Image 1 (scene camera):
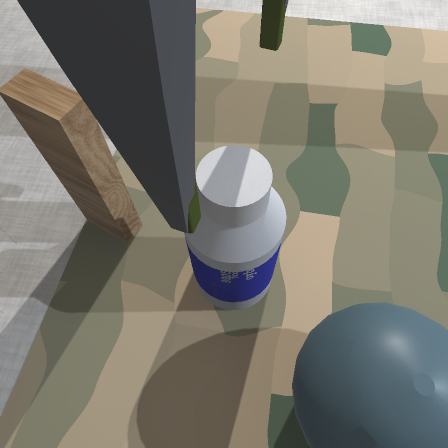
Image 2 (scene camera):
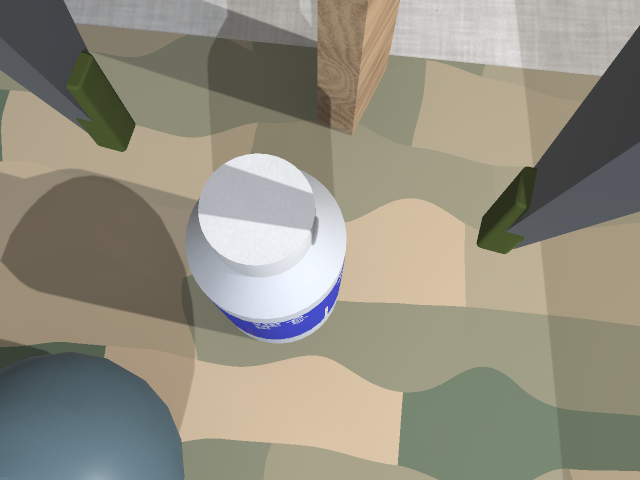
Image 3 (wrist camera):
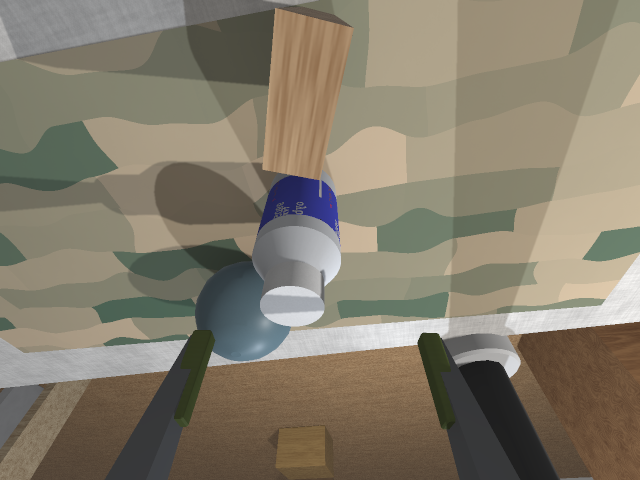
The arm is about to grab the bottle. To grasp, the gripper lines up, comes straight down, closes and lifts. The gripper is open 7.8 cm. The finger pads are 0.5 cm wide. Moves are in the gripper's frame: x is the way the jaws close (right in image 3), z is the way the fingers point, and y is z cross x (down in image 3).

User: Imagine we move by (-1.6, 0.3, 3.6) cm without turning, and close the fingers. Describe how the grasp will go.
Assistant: It's held firmly, and lifts cleanly.

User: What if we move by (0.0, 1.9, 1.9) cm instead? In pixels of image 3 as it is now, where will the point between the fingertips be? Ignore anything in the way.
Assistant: (316, 322)

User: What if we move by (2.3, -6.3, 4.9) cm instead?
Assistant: (381, 124)

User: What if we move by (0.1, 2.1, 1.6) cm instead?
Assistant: (318, 330)

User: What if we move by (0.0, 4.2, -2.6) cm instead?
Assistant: (314, 453)
